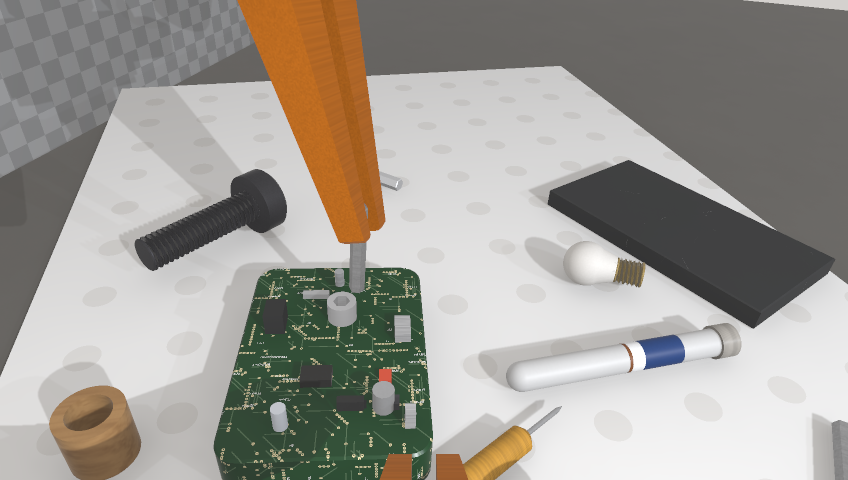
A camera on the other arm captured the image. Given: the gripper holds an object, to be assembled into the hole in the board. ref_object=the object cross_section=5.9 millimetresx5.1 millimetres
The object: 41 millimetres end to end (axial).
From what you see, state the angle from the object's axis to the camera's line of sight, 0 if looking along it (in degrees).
42

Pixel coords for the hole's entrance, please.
(341, 301)

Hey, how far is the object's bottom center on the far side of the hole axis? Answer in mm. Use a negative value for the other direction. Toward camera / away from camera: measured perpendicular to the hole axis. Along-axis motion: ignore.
5.8

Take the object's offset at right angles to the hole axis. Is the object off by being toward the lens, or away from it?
Away from the lens, 5.8 mm.

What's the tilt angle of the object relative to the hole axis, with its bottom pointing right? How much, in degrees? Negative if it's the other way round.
-3

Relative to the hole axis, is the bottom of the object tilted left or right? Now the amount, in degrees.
3° left

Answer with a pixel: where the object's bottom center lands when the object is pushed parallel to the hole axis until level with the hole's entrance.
(356, 290)

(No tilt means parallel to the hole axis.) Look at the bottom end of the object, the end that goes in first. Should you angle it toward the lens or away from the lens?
toward

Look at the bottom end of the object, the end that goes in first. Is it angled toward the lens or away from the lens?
away

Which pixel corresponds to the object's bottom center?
(356, 288)

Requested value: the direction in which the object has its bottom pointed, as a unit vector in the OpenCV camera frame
[-0.10, 0.72, 0.68]

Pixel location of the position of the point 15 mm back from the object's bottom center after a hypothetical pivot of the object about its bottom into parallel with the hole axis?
(355, 257)
